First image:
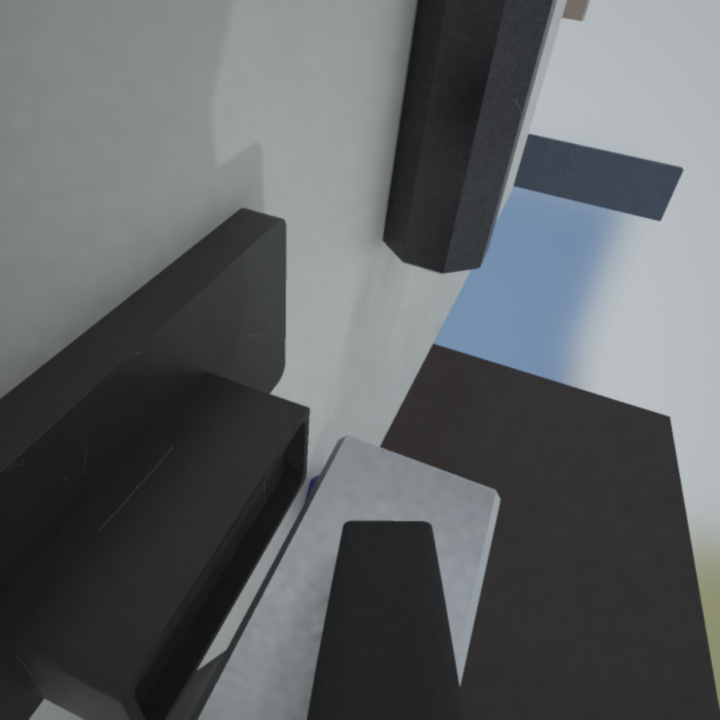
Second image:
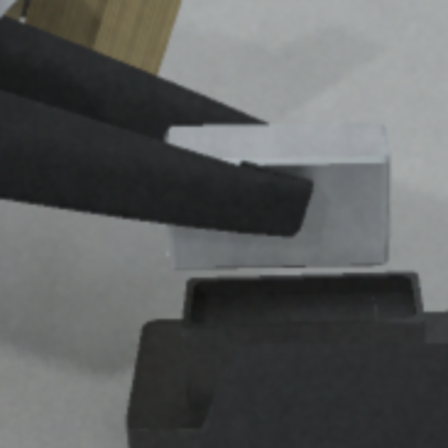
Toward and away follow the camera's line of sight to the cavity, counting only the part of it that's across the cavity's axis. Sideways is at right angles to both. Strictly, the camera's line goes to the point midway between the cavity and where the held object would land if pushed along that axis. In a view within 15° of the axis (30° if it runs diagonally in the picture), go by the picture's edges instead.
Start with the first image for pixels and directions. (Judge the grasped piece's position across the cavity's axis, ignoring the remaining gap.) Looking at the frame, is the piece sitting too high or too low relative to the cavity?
Too low
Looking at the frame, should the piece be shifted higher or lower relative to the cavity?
Higher
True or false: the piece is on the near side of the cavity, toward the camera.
True
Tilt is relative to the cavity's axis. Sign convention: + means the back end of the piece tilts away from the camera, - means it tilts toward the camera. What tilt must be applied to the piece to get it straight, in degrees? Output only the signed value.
-2.1
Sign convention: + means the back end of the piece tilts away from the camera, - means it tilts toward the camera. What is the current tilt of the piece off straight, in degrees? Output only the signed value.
+2.1
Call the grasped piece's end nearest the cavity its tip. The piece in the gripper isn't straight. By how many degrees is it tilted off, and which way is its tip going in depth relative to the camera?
2.1°, tip toward the camera
